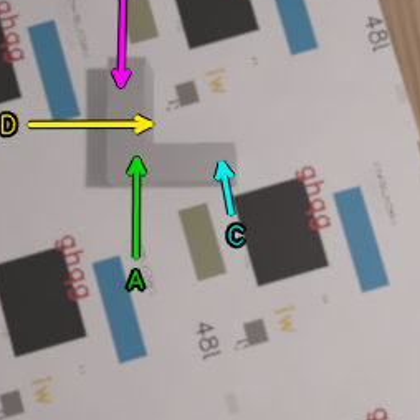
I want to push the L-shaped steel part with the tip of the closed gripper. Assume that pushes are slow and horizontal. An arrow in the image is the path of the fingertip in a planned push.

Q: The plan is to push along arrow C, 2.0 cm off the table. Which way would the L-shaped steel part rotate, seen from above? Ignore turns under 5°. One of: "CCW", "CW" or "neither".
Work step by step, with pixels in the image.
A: The push goes from [231, 213] to [221, 163].
In the image, it goes mostly up.
The center of mass is at [156, 141].
The push's line passes right of the center of mass.
Pushing up, right of the center of mass, turns it counterclockwise.
Answer: CCW
